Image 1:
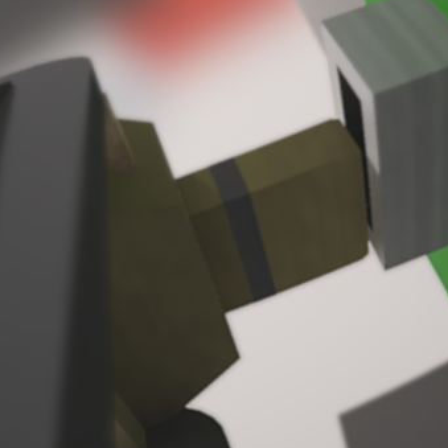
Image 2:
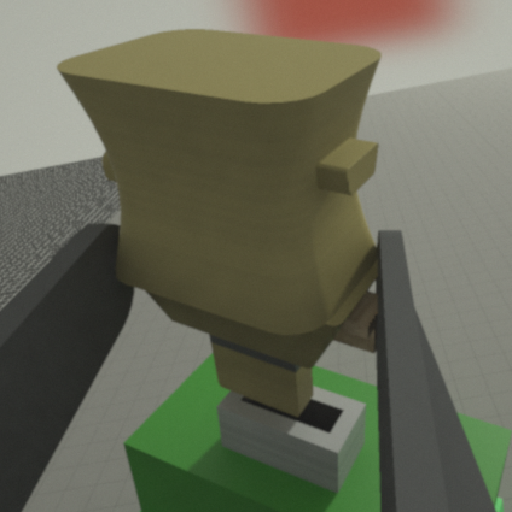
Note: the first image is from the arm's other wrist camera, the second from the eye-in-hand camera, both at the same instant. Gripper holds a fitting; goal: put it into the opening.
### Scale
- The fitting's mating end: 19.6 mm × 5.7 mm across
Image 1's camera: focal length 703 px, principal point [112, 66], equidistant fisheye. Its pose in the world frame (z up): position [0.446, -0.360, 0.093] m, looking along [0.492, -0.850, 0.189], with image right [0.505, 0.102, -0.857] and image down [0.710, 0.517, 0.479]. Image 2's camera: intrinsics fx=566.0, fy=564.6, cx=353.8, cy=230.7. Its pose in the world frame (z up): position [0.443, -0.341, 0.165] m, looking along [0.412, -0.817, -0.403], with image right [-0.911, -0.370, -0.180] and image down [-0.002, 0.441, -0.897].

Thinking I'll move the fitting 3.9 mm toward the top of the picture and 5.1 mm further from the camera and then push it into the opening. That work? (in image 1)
No. That move goes the wrong way. Tilt the fitting's tail end 2.3° toward the top of the picture, pivoting on its leading end. Move the fitting 3.9 mm toward the top of the picture and 5.1 mm nearer to the camera. Then slide it straight in.
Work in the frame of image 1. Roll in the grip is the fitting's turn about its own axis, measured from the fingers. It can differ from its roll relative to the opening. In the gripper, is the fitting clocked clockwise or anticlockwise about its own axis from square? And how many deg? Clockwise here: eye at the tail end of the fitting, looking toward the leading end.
Clockwise, 24.8°
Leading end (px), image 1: [356, 190]
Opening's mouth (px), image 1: [356, 153]
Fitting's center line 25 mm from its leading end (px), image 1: [153, 268]
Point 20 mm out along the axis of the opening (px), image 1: [183, 213]
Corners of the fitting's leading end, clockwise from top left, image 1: [339, 119], [360, 151], [369, 253], [352, 222]
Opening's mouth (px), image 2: [291, 405]
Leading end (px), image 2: [265, 392]
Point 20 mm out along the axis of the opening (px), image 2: [288, 327]
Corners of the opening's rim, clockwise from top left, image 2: [257, 379], [344, 410], [329, 433], [240, 400]
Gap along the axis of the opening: 0.4 mm
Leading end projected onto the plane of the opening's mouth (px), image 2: [265, 393]
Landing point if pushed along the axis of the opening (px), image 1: [359, 189]
